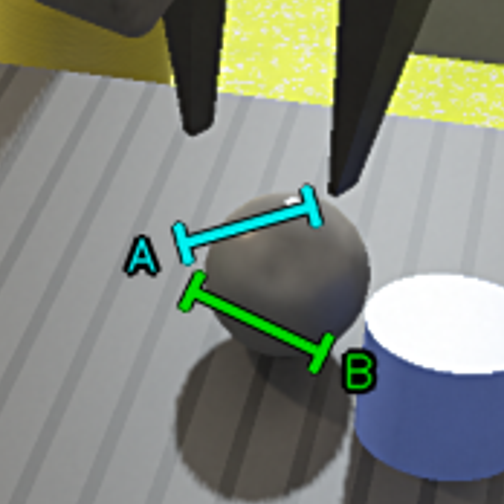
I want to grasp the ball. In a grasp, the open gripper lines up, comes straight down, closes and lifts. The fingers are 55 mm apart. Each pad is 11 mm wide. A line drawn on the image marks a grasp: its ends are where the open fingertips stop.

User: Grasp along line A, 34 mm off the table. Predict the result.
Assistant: A finger catches its edge, and pushes it aside.
